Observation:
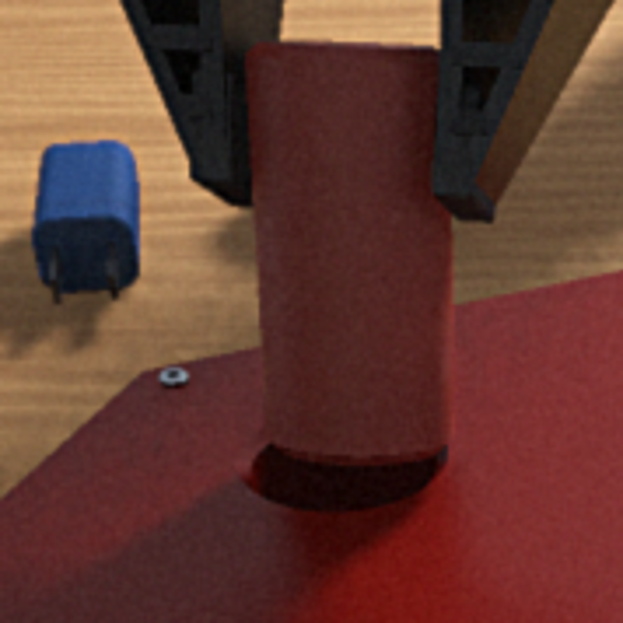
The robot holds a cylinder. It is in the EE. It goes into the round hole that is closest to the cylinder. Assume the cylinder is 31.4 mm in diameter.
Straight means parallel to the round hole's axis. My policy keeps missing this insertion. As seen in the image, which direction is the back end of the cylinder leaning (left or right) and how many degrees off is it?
Right, 4.1 degrees
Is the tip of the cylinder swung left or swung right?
It's swung left.
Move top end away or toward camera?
toward
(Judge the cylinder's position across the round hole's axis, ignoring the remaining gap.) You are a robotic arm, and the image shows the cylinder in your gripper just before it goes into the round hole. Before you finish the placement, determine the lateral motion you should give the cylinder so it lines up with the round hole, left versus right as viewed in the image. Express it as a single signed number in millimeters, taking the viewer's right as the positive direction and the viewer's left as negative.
-3.2 mm
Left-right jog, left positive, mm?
3.2 mm
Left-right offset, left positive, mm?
-3.2 mm
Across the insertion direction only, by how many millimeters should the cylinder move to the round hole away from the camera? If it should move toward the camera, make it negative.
+4.2 mm
